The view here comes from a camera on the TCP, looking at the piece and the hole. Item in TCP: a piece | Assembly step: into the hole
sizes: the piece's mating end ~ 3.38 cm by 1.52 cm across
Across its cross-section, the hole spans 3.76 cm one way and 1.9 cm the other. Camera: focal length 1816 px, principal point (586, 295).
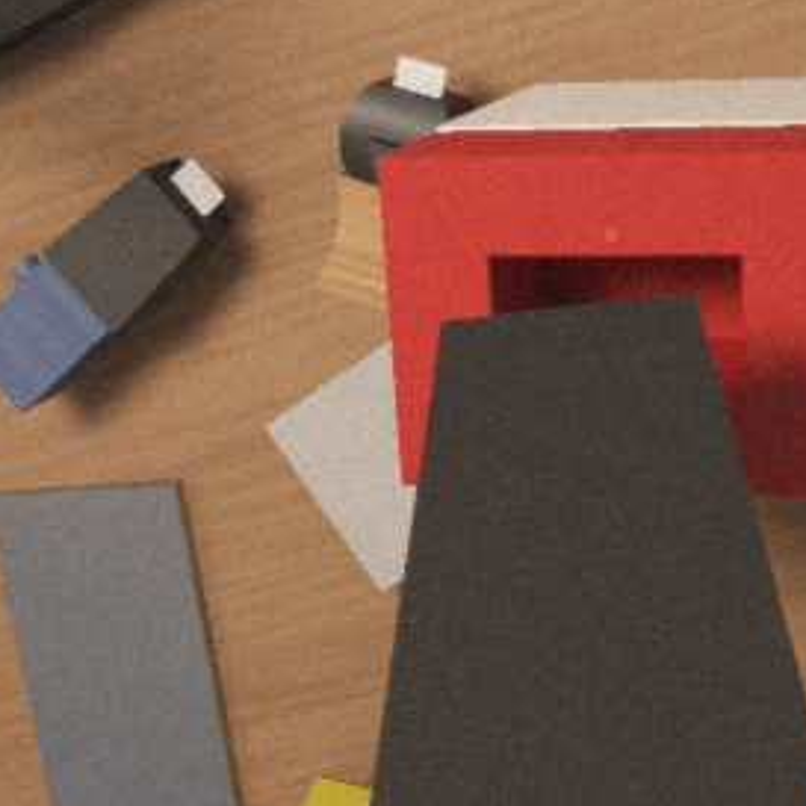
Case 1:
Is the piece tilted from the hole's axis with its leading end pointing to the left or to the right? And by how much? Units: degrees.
left, 15 deg
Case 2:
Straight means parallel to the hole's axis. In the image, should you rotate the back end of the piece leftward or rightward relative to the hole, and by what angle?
Leftward, 15°
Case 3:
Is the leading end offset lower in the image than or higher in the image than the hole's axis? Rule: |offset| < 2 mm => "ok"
ok
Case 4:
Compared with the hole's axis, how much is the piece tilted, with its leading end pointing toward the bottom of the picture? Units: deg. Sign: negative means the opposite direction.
-5
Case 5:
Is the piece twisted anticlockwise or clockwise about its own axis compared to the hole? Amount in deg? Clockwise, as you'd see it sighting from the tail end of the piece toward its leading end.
anticlockwise, 3 deg
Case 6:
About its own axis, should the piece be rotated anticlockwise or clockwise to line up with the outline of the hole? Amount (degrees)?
clockwise, 3 deg
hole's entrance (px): (615, 320)
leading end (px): (574, 358)
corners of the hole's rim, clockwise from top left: (488, 256), (741, 256), (745, 384), (496, 380)
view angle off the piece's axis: 20 deg
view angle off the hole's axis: 19 deg
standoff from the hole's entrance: 23.6 mm
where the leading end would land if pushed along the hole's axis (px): (612, 317)
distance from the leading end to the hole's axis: 0.6 mm
